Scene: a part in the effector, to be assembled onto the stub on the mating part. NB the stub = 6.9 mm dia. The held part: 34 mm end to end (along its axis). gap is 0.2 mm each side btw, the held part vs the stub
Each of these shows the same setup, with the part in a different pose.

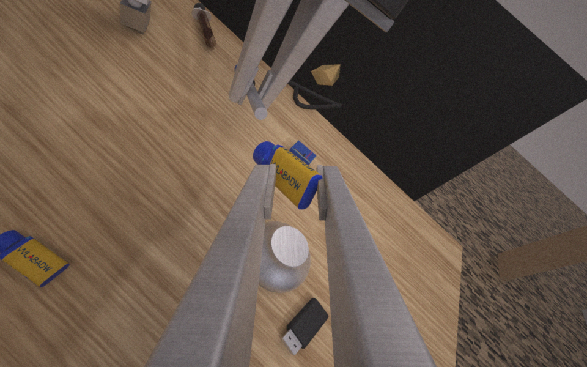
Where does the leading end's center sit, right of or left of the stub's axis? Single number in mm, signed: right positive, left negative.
-6

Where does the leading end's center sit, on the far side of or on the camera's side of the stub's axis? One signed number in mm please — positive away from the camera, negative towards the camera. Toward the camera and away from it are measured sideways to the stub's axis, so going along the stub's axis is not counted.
6

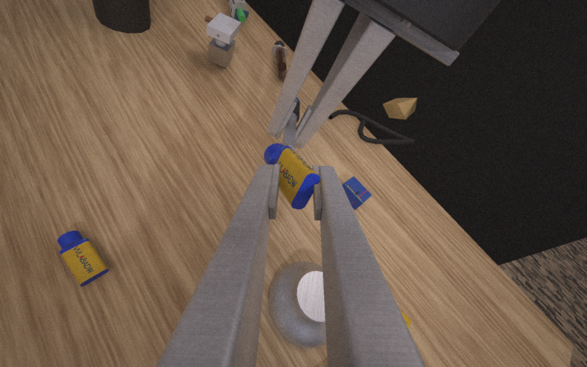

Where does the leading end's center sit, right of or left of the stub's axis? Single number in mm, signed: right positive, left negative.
-6

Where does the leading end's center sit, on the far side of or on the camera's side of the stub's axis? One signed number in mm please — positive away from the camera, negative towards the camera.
1

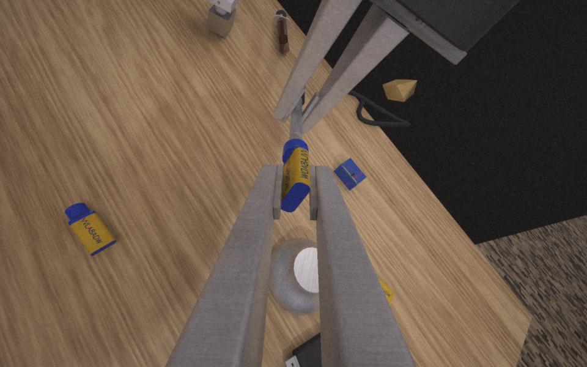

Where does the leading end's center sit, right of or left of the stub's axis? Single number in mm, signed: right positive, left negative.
0

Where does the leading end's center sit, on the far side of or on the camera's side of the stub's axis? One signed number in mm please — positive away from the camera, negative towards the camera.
0
